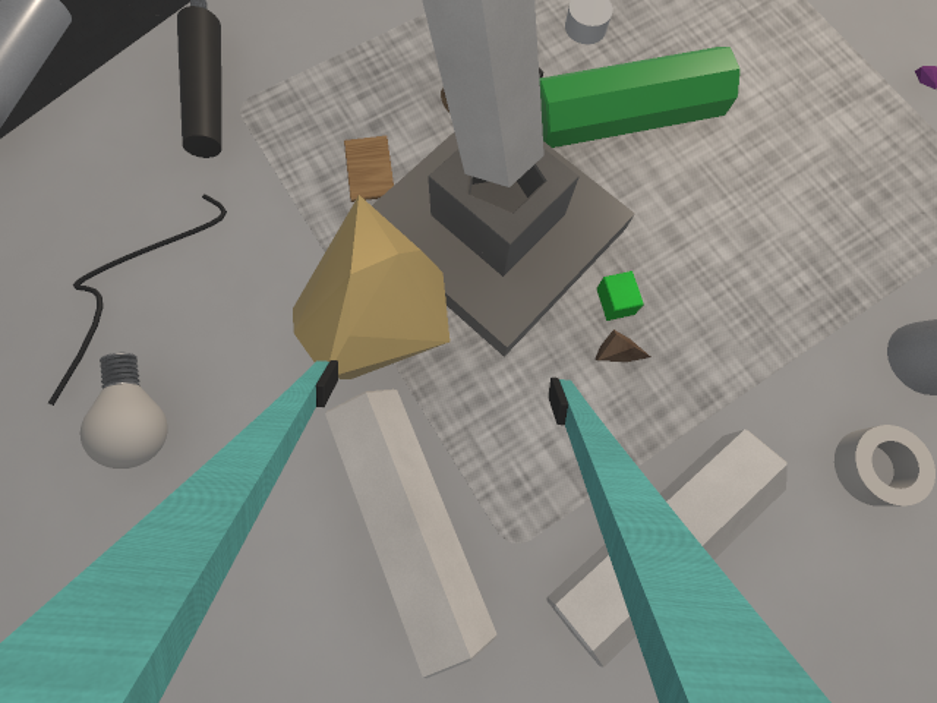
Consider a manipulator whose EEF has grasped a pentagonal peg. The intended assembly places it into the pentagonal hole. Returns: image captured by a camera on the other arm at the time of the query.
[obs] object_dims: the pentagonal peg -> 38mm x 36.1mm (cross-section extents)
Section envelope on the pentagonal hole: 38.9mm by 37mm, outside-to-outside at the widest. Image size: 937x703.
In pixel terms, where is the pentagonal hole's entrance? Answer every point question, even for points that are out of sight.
(504, 175)

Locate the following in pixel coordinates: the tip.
(502, 156)

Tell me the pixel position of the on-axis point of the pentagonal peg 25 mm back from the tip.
(496, 116)

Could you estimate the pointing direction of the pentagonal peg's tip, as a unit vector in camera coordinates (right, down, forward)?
[0.16, 0.40, 0.90]

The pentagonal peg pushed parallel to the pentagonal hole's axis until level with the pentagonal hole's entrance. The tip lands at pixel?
(500, 172)

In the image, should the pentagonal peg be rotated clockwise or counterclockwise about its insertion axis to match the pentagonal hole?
counterclockwise

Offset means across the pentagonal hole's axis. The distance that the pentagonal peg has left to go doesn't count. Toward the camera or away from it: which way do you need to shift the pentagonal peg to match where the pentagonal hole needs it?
Toward

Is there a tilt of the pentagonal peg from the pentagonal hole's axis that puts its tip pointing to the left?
No

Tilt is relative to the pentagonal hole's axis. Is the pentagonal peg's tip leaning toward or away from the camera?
It's leaning toward the camera.
